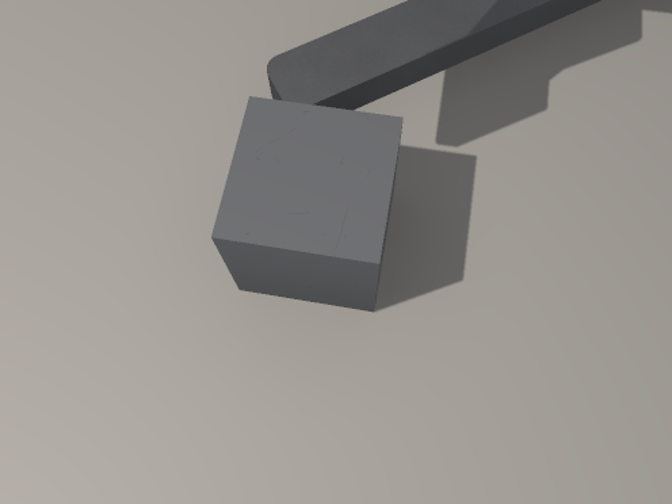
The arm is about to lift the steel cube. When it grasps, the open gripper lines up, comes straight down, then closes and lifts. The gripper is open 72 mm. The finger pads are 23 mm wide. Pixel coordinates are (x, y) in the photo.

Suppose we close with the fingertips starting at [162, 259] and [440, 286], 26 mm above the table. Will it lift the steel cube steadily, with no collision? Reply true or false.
true
